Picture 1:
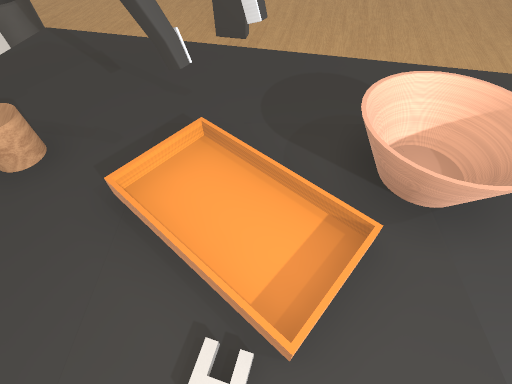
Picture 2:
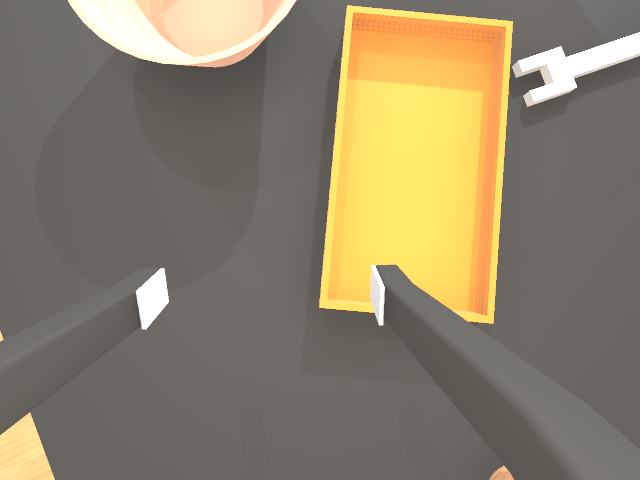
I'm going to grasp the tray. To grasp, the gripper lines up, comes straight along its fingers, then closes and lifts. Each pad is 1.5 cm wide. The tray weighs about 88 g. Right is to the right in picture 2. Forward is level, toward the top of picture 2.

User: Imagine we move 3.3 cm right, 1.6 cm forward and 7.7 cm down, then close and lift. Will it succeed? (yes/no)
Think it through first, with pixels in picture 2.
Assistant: Open fingertips: (269, 251) and (404, 249)
Their height above the table: 1.0 cm
Way in: clear.
The fingers overlap it by 1.3 cm from their tips.
Width at the pads: 0.4 cm
Once gripped, the pads press on it head-on.
Weight: about 88 g
Center of mass: (412, 167)
The pads can hold that.
Answer: yes
